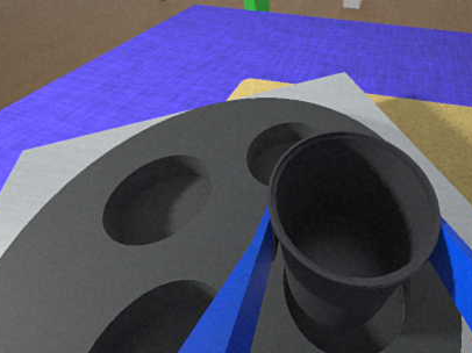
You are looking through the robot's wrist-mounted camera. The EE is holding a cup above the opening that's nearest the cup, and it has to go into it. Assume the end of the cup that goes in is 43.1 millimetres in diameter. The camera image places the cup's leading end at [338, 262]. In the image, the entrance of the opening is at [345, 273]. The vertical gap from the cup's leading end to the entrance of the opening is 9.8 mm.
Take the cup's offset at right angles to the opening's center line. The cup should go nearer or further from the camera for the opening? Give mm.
Further, 1 mm.

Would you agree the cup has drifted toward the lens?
Yes

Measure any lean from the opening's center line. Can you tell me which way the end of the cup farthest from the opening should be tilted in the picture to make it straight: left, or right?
Left

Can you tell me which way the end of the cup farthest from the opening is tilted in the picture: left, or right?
Right

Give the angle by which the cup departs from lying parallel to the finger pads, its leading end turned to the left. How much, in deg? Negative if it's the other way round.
+3

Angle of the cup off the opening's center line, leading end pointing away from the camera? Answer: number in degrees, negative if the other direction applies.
-2

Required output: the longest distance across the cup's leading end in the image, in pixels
116 px

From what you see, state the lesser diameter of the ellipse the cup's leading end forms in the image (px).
101 px

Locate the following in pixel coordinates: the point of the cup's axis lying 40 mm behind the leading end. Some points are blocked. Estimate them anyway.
[349, 205]

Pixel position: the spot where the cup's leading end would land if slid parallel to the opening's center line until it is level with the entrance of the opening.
[337, 273]

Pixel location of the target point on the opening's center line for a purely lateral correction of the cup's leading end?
[347, 262]
